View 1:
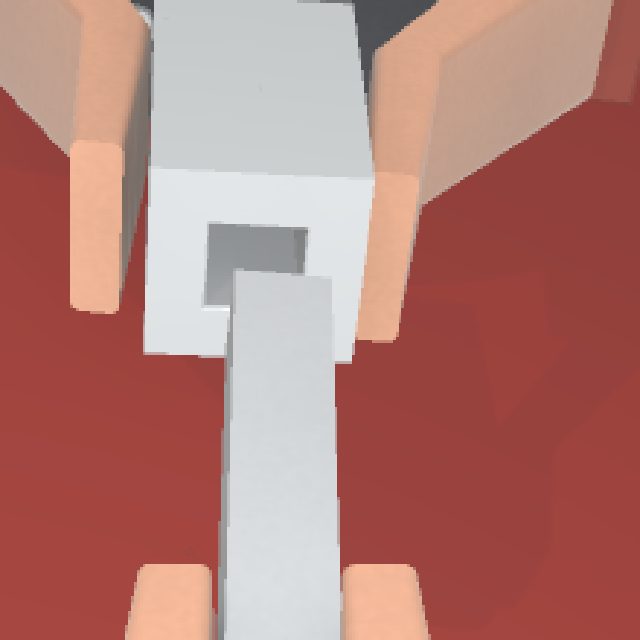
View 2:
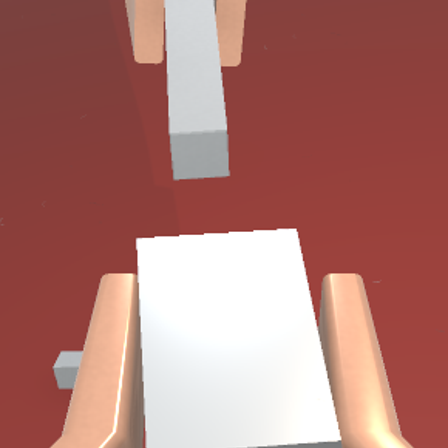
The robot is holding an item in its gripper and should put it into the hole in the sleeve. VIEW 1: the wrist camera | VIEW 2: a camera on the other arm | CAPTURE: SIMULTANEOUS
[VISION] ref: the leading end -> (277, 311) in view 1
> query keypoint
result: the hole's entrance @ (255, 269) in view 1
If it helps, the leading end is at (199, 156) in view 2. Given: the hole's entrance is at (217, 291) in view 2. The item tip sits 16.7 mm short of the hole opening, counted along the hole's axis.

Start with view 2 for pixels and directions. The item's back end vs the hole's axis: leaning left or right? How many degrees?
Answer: 2° right

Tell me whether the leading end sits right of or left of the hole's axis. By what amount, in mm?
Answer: 0 mm

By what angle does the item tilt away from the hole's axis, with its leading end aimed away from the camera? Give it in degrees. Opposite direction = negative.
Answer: -1

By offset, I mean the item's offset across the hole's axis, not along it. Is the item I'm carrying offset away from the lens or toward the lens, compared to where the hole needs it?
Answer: It's offset toward the lens.

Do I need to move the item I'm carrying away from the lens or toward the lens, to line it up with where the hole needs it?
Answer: I need to move it away from the lens.

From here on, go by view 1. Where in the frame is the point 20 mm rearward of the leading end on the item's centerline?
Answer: (277, 487)

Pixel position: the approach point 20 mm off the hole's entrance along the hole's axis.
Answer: (261, 417)

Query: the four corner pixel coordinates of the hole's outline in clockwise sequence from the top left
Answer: (209, 224), (308, 229), (299, 312), (204, 307)

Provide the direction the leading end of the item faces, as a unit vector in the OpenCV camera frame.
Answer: [0.00, -0.72, 0.69]

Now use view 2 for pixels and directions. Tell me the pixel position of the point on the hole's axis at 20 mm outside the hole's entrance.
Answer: (204, 186)

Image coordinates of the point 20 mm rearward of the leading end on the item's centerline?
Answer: (194, 71)

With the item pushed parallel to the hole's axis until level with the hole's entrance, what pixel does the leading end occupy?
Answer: (210, 244)

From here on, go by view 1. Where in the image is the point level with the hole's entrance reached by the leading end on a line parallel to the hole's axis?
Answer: (270, 191)

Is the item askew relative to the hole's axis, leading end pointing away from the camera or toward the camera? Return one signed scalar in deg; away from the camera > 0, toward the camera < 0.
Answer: -1

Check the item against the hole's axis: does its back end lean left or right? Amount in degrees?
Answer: 2° left
